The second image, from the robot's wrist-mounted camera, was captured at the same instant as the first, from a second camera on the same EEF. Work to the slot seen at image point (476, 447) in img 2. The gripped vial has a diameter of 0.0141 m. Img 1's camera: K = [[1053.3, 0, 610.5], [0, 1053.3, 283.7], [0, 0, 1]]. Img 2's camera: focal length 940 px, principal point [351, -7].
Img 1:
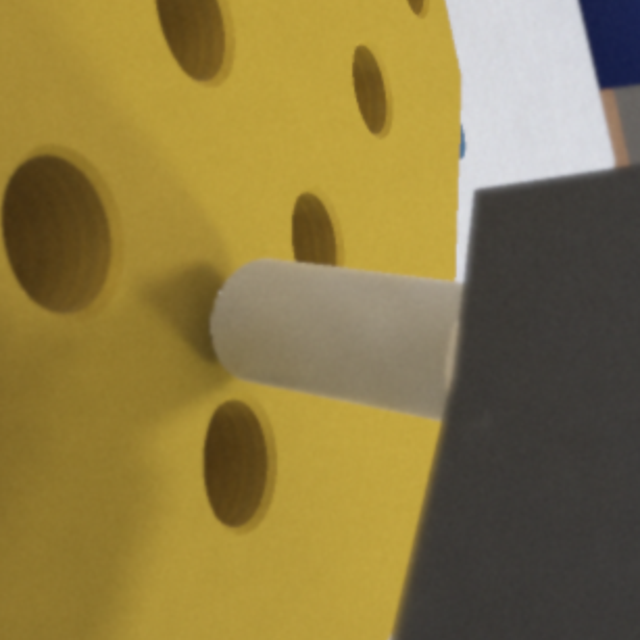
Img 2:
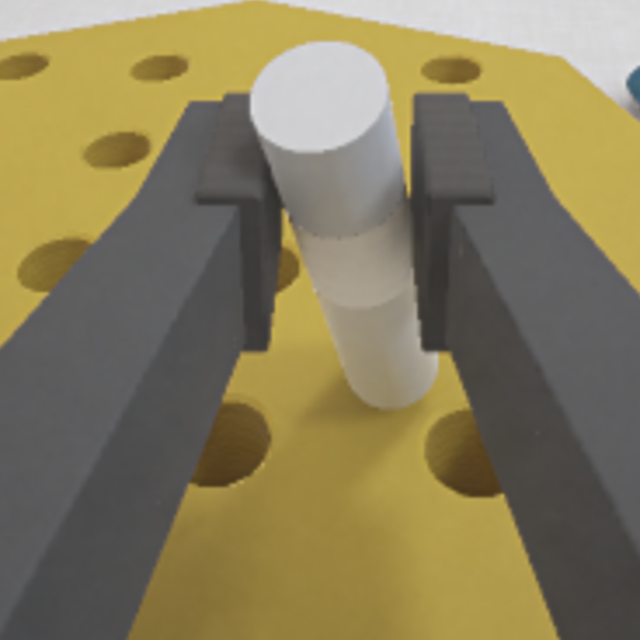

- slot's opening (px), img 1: [242, 462]
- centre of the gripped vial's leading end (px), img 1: [256, 319]
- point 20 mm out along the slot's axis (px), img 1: [406, 450]
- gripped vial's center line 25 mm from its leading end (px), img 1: [429, 347]
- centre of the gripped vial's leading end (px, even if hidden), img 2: [392, 363]
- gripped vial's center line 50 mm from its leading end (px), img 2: [340, 177]
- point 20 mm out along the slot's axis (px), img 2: [480, 338]
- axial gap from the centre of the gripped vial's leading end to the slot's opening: 4 mm
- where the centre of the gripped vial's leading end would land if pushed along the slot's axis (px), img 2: [392, 382]
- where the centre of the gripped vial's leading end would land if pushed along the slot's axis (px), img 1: [224, 322]
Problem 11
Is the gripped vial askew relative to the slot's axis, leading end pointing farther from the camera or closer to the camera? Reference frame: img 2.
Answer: farther
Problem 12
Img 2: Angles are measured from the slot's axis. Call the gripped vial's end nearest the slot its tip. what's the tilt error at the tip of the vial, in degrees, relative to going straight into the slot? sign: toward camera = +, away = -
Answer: -21.2°
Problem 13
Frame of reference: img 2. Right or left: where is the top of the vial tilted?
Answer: left
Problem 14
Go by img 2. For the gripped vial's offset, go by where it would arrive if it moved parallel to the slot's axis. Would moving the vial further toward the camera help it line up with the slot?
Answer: Yes
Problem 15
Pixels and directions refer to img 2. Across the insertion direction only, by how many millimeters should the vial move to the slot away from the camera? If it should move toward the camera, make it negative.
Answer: -11 mm
